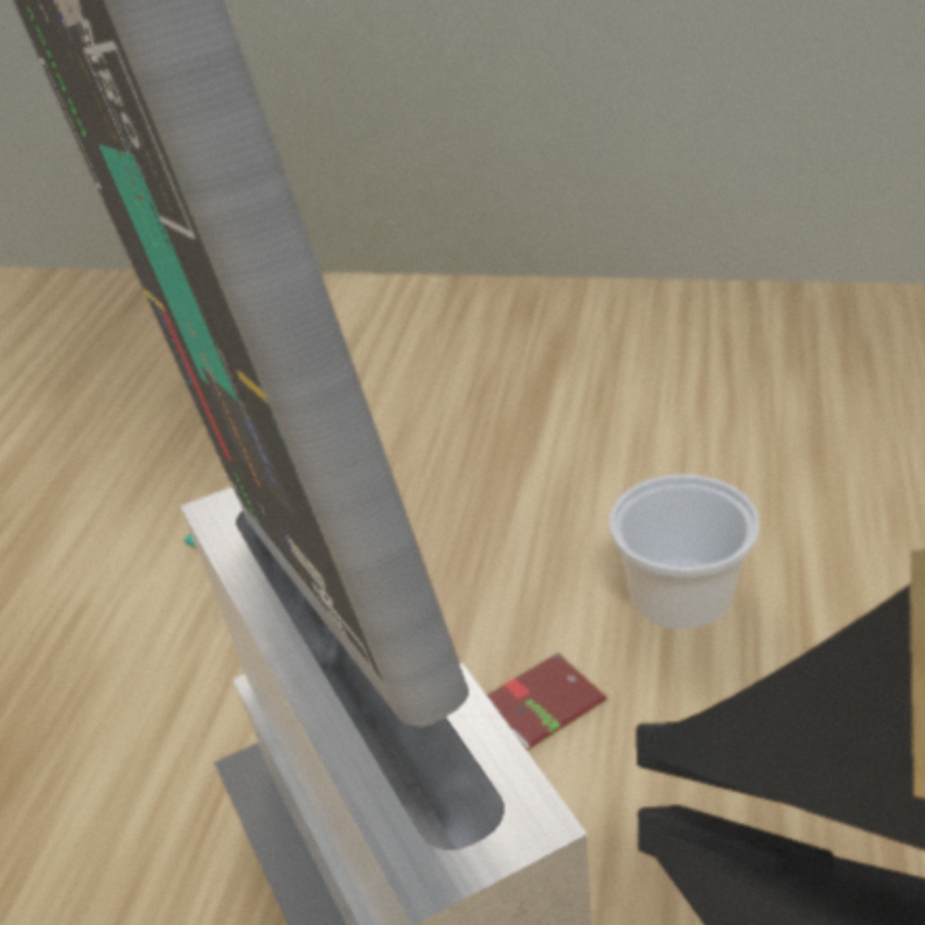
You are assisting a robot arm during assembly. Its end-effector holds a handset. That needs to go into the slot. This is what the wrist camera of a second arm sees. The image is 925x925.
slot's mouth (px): [351, 644]
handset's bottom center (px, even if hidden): [339, 592]
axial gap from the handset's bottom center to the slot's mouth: 9 mm
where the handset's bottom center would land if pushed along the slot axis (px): [352, 642]
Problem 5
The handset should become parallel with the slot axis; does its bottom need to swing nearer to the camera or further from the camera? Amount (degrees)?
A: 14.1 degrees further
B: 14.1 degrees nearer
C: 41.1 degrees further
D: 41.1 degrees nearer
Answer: A
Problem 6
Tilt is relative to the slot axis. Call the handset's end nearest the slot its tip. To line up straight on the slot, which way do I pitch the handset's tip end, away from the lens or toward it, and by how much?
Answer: Away from the lens, 14.1°
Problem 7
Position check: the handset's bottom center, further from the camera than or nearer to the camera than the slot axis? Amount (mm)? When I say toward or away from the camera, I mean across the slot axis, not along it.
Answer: 0 mm
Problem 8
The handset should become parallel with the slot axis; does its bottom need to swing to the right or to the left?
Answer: left
